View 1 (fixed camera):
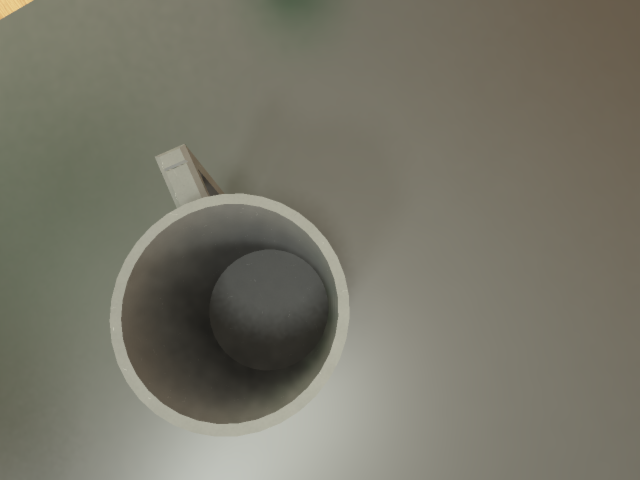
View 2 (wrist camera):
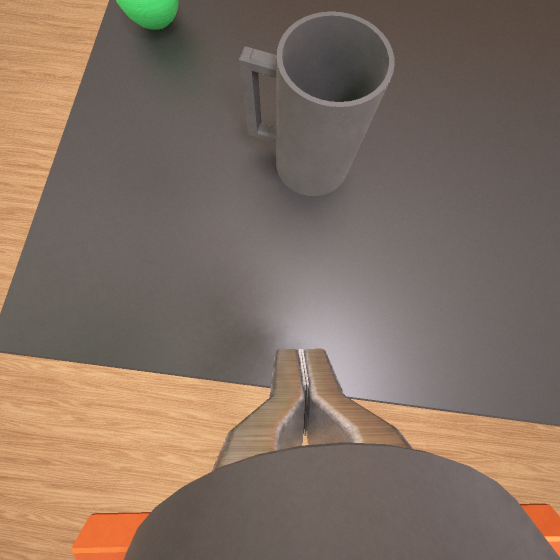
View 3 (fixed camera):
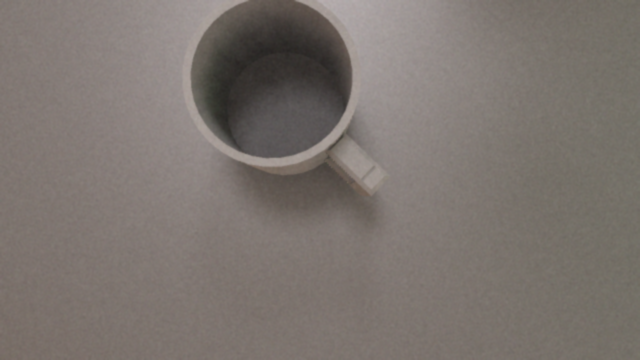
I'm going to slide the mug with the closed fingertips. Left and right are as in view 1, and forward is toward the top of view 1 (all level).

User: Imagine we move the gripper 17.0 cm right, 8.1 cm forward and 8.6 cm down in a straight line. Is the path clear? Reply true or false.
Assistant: false
